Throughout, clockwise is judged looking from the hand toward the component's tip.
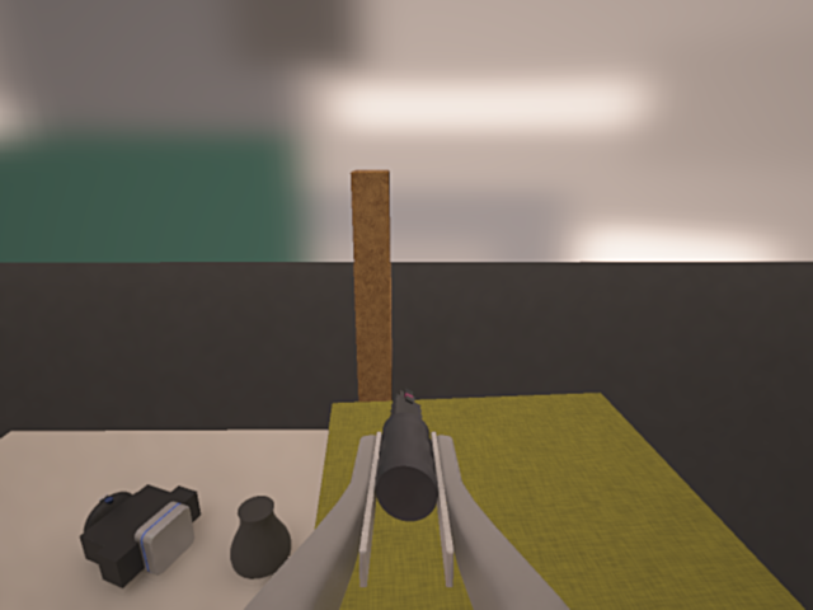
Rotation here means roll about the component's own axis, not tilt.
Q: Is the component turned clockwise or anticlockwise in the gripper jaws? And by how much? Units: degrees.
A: clockwise, 26 deg

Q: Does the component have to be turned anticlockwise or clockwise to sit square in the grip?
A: anticlockwise

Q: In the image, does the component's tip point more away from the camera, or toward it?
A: away
